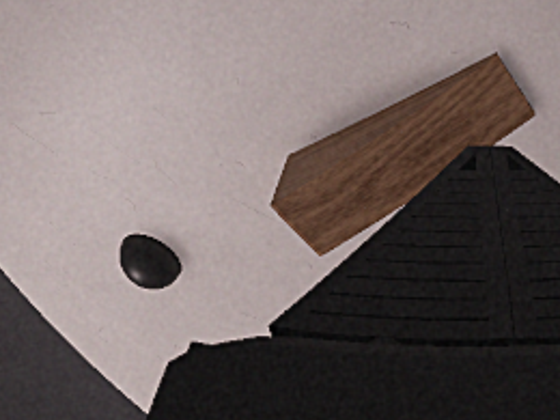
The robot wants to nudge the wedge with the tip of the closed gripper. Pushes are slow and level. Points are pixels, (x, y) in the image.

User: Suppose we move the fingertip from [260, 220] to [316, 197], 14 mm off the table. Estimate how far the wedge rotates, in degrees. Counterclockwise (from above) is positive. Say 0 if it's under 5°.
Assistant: 0
